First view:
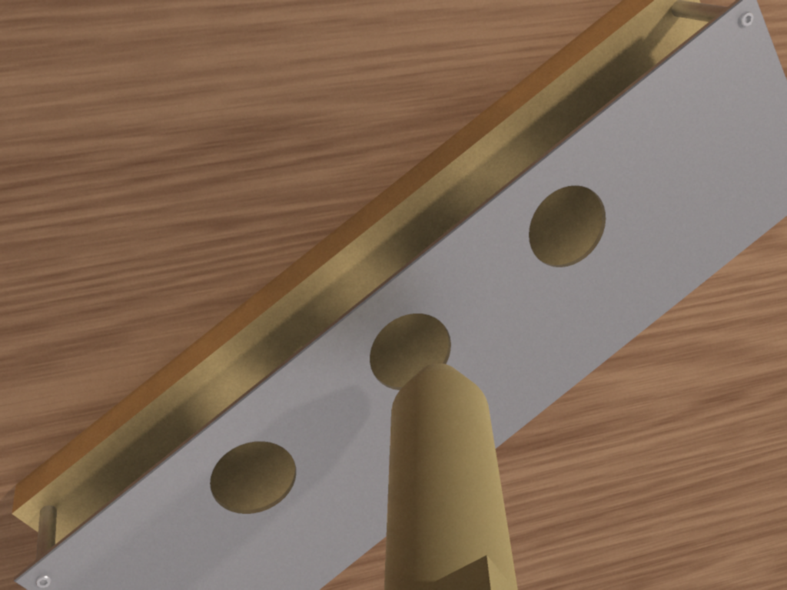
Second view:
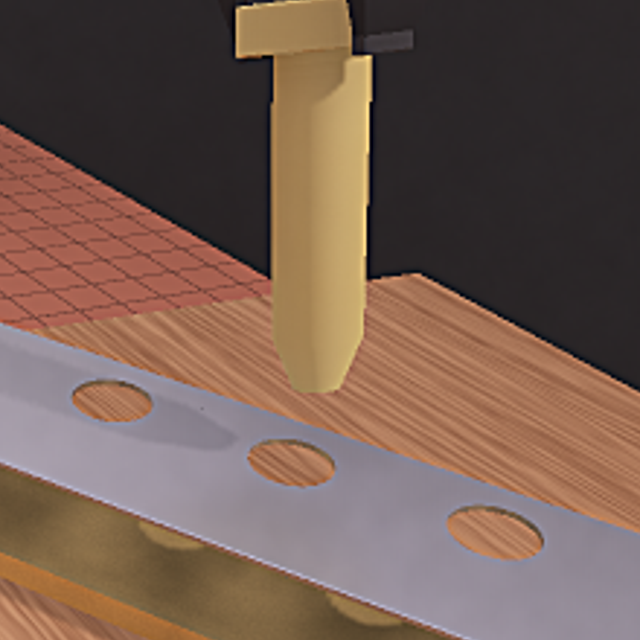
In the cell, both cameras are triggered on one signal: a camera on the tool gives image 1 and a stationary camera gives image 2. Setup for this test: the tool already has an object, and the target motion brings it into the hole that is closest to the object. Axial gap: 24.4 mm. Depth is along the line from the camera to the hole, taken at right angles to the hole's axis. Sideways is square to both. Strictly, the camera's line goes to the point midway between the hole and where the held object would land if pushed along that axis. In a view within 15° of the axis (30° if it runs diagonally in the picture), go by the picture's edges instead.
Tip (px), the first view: (438, 384)
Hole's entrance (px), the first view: (410, 352)
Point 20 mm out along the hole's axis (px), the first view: (435, 385)
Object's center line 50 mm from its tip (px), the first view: (445, 504)
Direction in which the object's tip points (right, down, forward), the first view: [0.01, -0.41, 0.91]
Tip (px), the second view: (316, 387)
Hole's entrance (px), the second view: (291, 462)
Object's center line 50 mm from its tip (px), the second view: (319, 207)
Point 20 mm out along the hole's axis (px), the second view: (305, 404)
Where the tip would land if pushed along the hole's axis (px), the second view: (298, 458)
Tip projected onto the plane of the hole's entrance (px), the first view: (408, 343)
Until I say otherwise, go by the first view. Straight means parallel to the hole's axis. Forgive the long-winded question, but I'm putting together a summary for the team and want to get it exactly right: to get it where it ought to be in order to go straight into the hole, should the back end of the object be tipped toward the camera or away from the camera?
Away
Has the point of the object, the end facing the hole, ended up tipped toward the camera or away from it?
Away from it
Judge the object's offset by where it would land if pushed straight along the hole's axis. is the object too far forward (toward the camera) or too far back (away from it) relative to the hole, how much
too far forward, 3.0 mm
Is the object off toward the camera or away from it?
toward
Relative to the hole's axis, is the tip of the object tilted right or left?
Right
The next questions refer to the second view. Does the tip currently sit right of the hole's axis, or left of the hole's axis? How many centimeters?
Right, 0.17 cm
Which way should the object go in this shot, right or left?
It should go left.
